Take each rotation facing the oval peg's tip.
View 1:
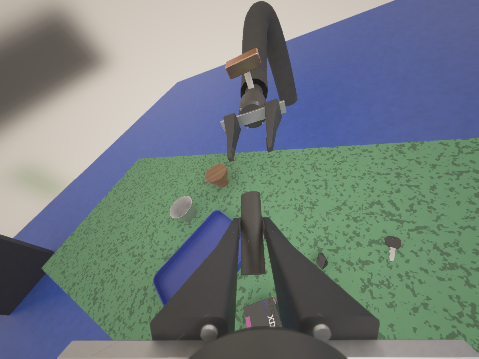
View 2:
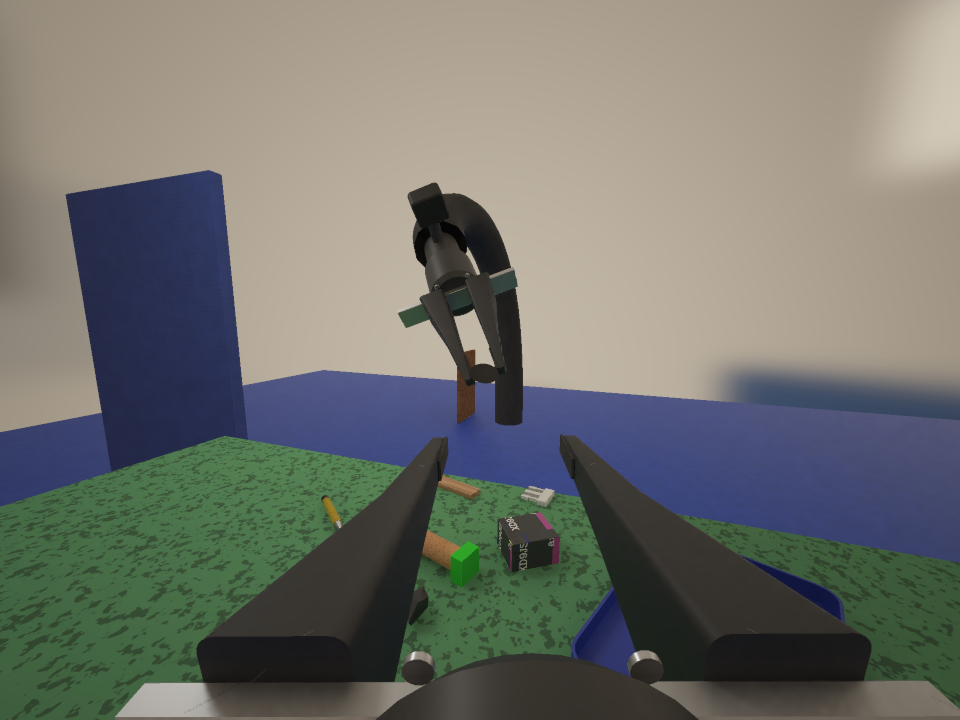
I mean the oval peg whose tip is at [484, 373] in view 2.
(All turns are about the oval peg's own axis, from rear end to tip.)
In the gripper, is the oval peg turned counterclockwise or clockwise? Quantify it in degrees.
27 degrees clockwise
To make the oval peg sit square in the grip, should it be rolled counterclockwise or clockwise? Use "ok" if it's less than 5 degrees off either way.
Counterclockwise
